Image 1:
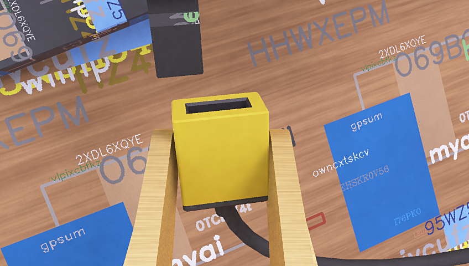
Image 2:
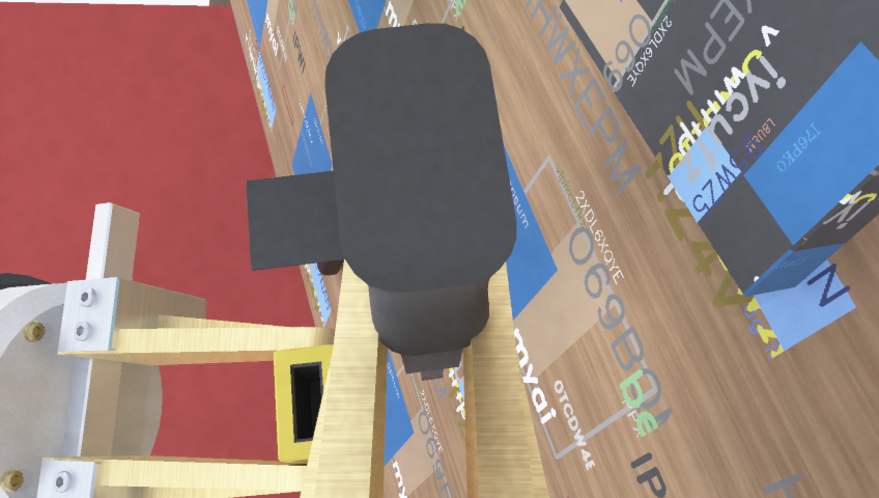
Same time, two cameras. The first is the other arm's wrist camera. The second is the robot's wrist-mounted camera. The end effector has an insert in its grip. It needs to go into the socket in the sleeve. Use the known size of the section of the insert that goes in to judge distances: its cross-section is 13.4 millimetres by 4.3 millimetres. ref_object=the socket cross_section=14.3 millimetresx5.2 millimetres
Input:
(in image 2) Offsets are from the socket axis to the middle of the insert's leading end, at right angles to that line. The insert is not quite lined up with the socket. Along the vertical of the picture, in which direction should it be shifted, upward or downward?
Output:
Downward
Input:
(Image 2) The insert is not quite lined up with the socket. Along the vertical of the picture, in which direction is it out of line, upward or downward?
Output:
Upward
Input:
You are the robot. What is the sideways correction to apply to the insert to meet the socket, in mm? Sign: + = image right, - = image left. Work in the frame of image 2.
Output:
-24.0 mm
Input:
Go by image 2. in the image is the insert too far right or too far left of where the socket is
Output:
too far right
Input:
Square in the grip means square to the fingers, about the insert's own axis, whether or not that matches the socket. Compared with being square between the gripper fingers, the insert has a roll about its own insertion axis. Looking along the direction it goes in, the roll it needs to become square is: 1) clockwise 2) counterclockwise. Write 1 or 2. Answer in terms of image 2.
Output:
1
